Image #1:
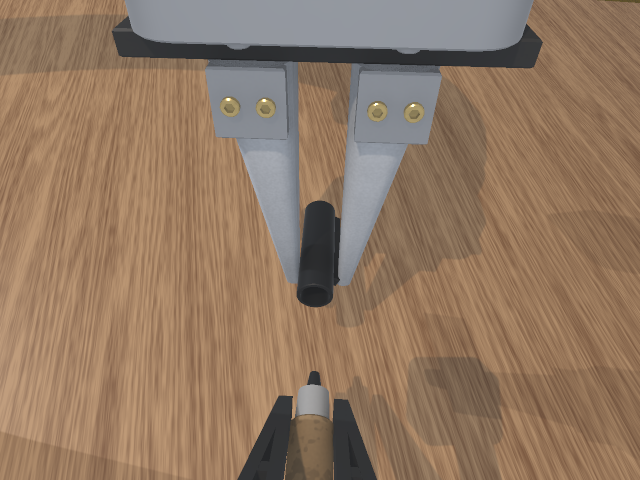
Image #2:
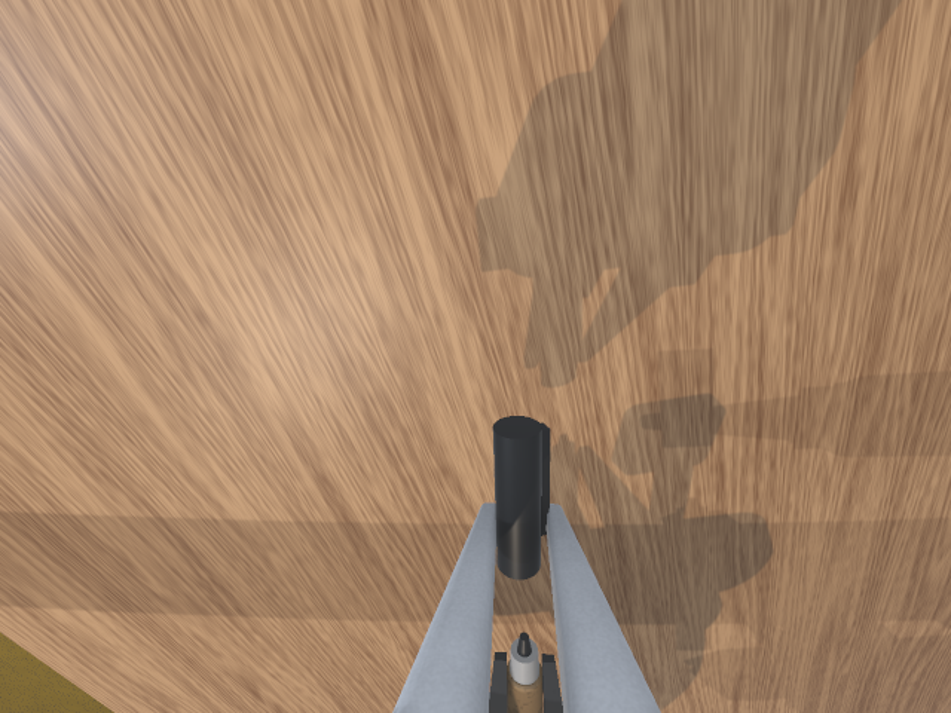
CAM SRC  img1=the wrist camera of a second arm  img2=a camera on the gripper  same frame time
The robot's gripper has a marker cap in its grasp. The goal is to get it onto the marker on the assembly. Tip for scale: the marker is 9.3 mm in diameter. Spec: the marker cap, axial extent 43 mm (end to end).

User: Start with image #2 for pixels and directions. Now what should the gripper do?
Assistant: Shift the marker cap 1.4 mm right. Then guide it straight on.
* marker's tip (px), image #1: (314, 373)
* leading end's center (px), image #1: (314, 296)
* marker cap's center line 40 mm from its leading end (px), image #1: (319, 217)
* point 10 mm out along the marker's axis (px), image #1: (316, 343)
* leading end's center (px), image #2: (518, 563)
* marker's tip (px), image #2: (524, 636)
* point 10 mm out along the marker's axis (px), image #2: (524, 611)
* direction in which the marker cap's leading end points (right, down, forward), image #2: [0.05, 0.94, 0.33]
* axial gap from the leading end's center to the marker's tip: 27.8 mm
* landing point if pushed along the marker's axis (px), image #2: (519, 636)
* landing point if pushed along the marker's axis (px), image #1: (309, 373)
